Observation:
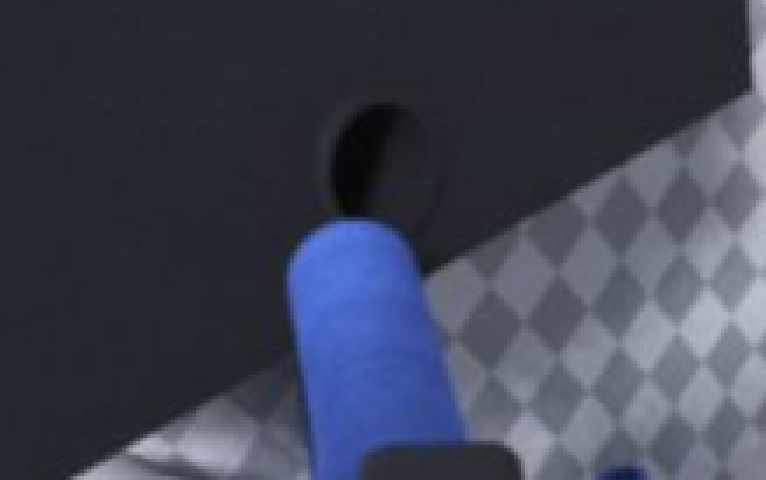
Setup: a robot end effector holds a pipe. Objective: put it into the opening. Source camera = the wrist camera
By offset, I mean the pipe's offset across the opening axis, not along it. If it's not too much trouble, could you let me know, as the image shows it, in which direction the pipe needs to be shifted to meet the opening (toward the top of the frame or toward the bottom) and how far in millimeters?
Toward the top of the frame, 11.1 mm
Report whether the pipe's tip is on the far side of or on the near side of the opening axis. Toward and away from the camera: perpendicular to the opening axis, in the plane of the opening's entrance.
near side
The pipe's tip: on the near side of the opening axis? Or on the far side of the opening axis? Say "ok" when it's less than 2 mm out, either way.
near side
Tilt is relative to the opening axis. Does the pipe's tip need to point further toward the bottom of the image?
Yes
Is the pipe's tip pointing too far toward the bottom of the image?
No
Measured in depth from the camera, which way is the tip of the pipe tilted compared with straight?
Away from the camera
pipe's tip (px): x=352, y=280
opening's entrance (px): x=383, y=170
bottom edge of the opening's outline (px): x=367, y=233
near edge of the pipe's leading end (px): x=294, y=254
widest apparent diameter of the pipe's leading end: 130 px
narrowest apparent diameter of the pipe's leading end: 114 px
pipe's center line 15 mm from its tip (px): x=373, y=367
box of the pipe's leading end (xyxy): [288, 220, 416, 335]
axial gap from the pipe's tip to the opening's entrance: 9.7 mm
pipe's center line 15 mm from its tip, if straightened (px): x=447, y=312
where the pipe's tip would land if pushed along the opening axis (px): x=298, y=261
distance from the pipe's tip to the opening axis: 13.5 mm
